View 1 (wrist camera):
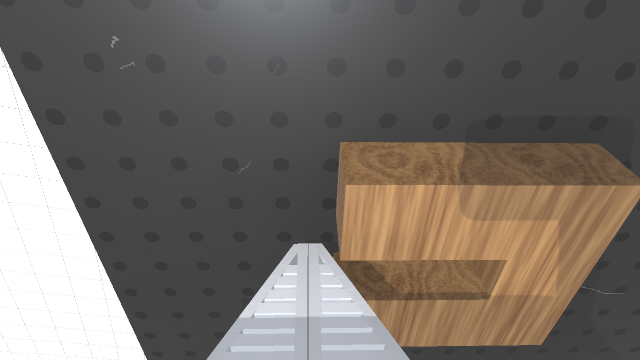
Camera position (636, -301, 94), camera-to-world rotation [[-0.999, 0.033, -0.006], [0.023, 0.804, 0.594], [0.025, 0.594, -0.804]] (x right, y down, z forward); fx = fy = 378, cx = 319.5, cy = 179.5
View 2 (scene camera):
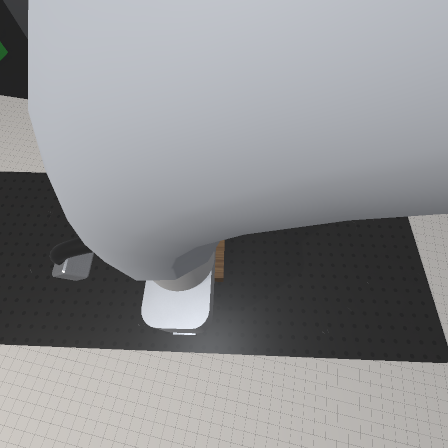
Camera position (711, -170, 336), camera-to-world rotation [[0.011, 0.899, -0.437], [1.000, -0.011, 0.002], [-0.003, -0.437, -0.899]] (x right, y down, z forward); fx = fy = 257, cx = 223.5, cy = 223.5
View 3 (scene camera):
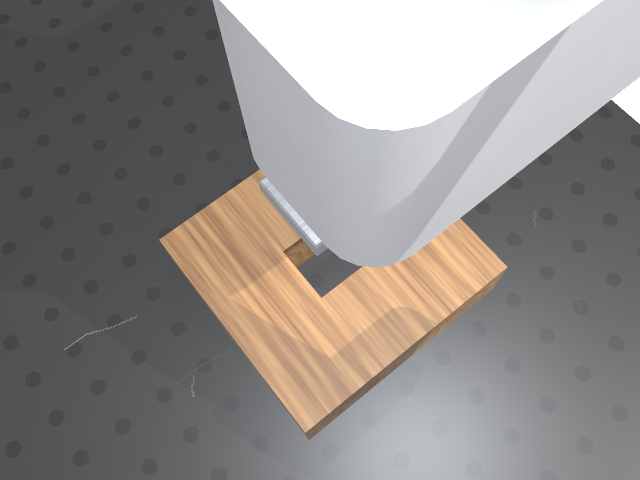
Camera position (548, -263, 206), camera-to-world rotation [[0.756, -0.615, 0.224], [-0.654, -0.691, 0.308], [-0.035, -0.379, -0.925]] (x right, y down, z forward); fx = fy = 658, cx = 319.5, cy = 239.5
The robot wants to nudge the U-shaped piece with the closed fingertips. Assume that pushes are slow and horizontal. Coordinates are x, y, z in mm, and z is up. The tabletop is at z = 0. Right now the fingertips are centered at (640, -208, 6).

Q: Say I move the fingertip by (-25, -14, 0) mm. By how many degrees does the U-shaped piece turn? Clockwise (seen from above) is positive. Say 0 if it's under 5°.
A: 10

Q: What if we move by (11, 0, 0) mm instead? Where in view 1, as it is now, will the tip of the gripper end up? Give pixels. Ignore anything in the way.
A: (275, 250)

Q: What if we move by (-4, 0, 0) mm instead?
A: (321, 248)

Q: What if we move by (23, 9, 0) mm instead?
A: (242, 269)

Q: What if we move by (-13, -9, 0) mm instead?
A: (346, 228)
